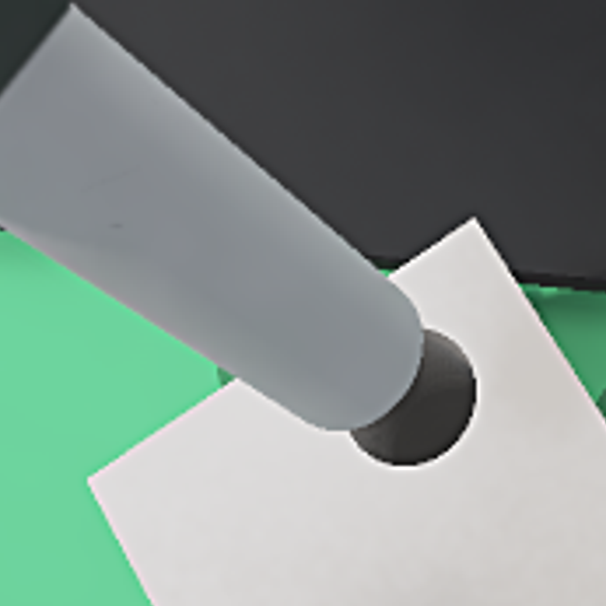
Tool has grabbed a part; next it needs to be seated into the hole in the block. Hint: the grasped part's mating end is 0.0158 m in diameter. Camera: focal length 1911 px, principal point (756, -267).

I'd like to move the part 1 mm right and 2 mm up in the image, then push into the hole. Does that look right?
No. Tilt the part's top 15° right and 7° down in the image, pivoting on its leading end. Then make that move, and push it straight in.
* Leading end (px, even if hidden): (354, 355)
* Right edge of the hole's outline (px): (476, 396)
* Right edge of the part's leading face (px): (418, 350)
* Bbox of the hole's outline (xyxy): [343, 327, 476, 466]
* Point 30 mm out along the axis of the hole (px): (378, 356)
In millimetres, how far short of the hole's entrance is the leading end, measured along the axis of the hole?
Can't tell exactly when looking along the axis: roughly 21 to 47 mm. A look from the side would help.
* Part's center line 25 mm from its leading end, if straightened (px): (316, 310)
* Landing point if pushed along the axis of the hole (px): (404, 413)
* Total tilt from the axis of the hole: 16°
